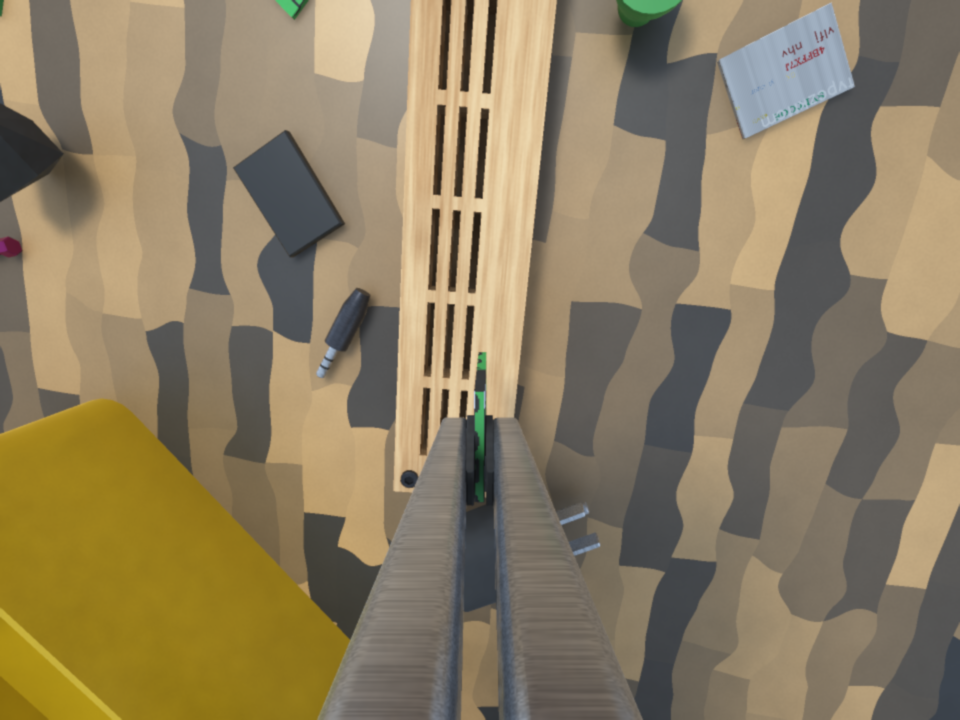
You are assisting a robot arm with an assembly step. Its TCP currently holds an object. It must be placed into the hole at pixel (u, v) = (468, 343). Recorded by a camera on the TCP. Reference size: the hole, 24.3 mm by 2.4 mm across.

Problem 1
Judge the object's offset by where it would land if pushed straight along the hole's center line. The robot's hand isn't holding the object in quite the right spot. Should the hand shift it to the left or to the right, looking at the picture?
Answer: It should shift it to the left.

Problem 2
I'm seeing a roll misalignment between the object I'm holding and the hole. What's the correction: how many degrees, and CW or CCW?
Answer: 4° CW

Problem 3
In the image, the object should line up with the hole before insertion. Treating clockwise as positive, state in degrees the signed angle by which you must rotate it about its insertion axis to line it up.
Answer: +4°

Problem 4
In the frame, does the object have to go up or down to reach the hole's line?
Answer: It has to go up in the frame.

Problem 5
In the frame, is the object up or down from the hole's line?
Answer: It's down from the line in the frame.

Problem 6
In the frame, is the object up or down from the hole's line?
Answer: It's down from the line in the frame.
